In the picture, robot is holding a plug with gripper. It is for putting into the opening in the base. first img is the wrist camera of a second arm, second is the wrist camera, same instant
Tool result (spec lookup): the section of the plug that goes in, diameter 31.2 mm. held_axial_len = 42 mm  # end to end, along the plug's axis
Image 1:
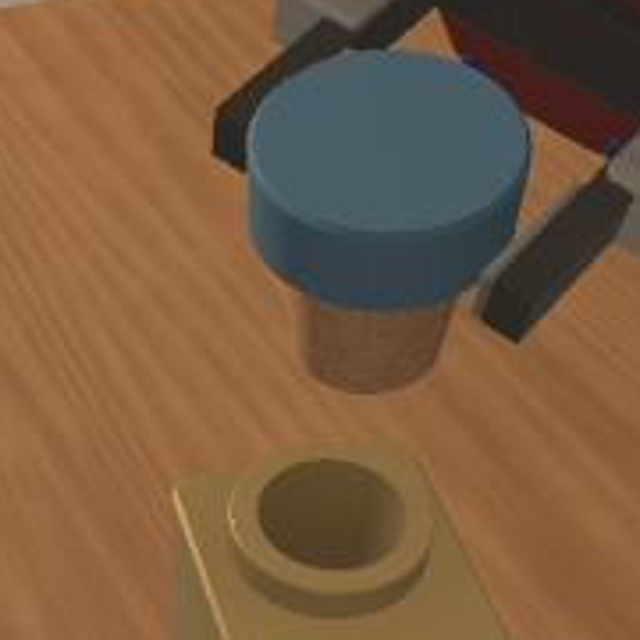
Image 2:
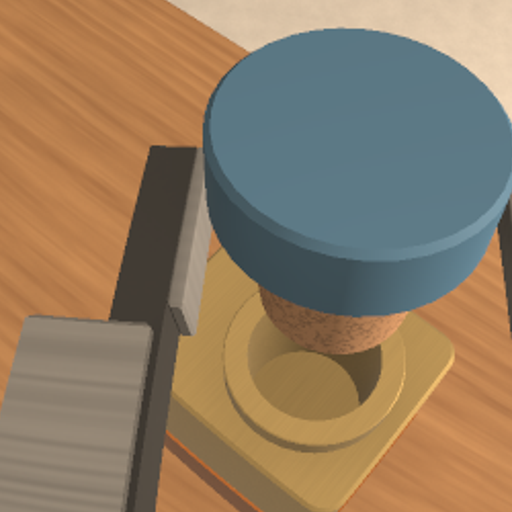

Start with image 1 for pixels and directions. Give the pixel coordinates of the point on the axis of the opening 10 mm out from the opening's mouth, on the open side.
(337, 479)
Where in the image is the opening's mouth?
(332, 513)
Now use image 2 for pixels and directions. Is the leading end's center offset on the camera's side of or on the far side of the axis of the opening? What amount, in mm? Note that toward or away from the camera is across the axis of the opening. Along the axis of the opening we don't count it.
camera's side, 2.3 mm
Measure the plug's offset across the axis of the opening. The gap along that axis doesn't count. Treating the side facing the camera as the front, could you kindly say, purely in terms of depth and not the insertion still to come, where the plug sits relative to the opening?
In front of it
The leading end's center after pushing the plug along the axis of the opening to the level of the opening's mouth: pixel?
(315, 365)
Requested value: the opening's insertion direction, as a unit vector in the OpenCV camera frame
[-0.13, 0.60, 0.79]
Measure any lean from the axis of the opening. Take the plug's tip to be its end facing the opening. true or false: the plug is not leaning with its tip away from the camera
true
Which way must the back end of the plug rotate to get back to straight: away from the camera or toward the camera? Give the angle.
Toward the camera, 6°
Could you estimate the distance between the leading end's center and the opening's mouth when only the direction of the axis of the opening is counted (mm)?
43.9 mm
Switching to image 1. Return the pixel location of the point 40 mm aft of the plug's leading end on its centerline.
(387, 145)
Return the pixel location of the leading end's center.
(366, 337)
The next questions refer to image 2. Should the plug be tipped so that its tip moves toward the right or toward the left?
Its tip should move toward the left.
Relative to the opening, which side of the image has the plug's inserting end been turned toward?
Right
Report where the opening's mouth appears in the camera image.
(315, 356)
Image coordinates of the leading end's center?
(335, 286)
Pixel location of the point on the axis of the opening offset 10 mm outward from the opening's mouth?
(318, 341)
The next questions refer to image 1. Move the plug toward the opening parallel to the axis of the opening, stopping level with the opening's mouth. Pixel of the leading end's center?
(338, 506)
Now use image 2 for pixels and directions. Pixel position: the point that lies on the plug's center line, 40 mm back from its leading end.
(363, 131)
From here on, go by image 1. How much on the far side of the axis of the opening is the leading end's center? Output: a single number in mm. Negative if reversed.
+2.1
